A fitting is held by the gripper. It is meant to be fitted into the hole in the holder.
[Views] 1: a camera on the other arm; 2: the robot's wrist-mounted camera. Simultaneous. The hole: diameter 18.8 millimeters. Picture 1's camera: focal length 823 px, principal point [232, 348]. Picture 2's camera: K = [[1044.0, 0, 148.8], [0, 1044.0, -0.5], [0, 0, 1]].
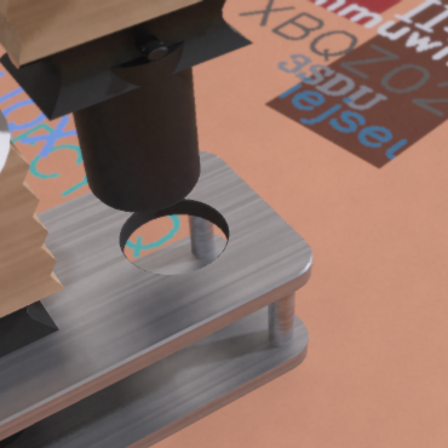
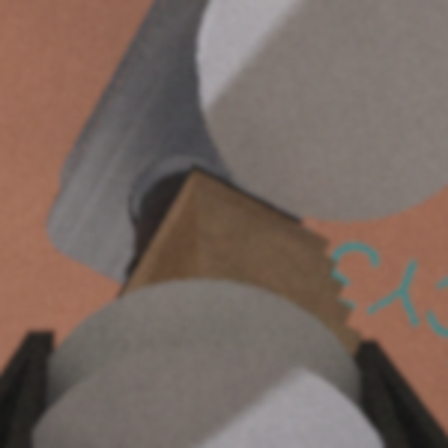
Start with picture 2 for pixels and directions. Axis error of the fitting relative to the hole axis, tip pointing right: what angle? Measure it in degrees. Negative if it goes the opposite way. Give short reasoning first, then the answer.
Tip at [191, 220]
50 mm back along its center line: [198, 403]
If it were straight, that would be at [198, 403]
The difference has a component of 0.0 px right
At about 9.0 px/mm, that's 0.0 / 9.0 = 0.0 mm
Its back end leans asin(0.0 / 50) = 0° that way
Final answer: 0

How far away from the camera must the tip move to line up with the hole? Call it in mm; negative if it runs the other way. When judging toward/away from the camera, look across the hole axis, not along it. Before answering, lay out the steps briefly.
Picture 2: tip at [191, 220], hole at [183, 207]
Picture 1: tip at [144, 176], hole at [174, 235]
Let g be the gap along the axis, d the offset away from picture 2's camera, and s the offset to the right in picture 2
s ≈ 1.3 mm
In picture 2 it looks 2.0 mm out along the axis: 0.39 g + 0.92 d - 0.01 s = 2.0
In picture 1 it looks 9.6 mm out along the axis: 0.73 g + 0.56 d + 0.38 s = 9.6
Solving: g = 16.0 mm, d = -4.6 mm
Final answer: 4.6

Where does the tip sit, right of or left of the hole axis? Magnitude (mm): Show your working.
Tip at [191, 220], hole at [183, 207]
Gap along the axis ≈ 15.6 mm
Pushed straight in, it lands at [190, 183]
Its miss has a component of 7.4 px right
Scale that way ≈ 5.77 px/mm
Offset = 7.4 / 5.77 = 1.3 mm
Final answer: 1.3 mm right

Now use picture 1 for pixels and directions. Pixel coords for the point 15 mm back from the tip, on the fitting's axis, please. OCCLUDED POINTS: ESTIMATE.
[132, 93]

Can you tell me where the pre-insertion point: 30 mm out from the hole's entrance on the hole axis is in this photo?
[155, 83]

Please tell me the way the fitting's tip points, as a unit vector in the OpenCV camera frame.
[0.04, 0.63, 0.78]

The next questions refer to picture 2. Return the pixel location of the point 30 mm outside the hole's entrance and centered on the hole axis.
[185, 288]

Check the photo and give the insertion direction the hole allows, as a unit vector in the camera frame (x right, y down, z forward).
[0.02, -0.20, 0.98]

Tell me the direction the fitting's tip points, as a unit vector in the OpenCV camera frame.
[0.02, -0.20, 0.98]

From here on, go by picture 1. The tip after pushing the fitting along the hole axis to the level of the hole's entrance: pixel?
[155, 248]

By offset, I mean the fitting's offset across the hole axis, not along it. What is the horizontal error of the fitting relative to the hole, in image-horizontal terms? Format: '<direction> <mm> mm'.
left 3.6 mm
